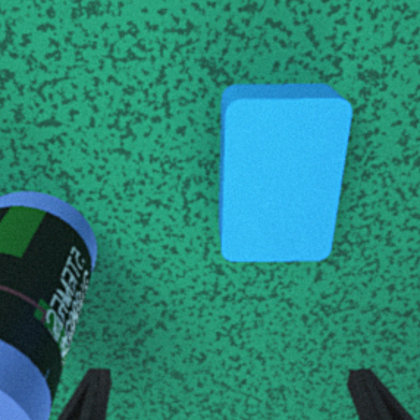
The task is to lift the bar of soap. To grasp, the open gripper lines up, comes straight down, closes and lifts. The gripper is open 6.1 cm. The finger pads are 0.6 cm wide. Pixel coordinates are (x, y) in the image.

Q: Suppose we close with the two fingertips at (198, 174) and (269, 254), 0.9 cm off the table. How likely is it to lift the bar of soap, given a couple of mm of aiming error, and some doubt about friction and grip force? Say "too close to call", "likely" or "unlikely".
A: unlikely
